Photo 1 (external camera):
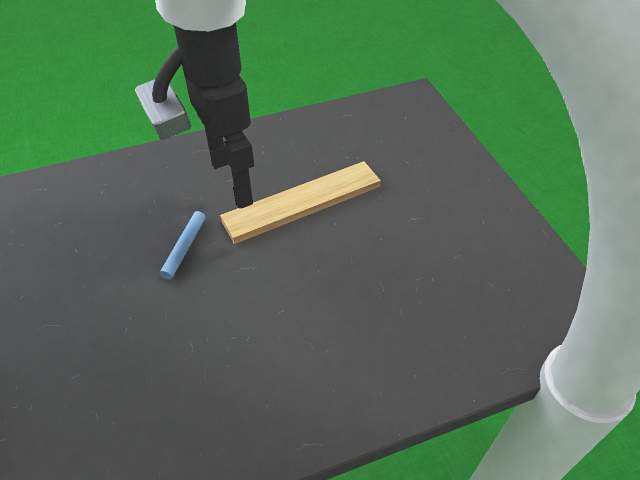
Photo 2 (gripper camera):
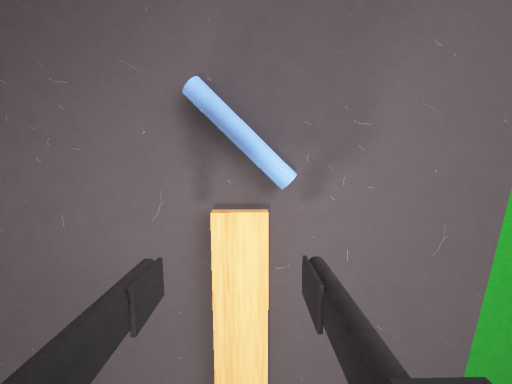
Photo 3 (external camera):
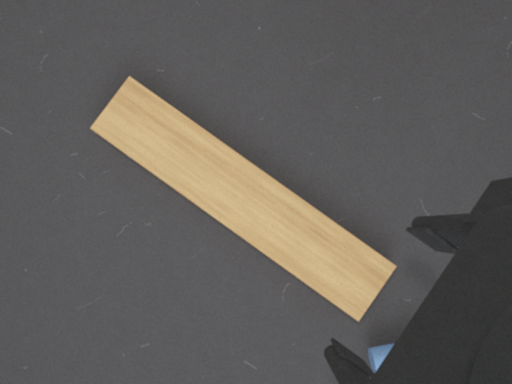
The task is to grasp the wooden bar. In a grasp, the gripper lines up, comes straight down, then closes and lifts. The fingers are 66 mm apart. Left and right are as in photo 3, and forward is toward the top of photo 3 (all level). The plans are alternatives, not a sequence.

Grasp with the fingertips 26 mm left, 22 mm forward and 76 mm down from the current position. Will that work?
Yes

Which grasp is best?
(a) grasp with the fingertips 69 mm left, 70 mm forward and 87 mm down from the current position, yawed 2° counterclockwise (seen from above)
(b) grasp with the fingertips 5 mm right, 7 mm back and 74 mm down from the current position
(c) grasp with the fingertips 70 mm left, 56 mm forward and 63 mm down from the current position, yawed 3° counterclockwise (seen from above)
(b)

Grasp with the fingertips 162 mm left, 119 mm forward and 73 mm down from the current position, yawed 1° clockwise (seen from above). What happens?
It's held firmly, and lifts cleanly.

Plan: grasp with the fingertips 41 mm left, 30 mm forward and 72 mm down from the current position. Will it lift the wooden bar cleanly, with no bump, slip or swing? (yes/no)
yes

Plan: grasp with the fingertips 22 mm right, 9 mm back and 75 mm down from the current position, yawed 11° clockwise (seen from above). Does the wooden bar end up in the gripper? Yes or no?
No

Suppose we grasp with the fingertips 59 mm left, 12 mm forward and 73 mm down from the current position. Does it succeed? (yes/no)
no
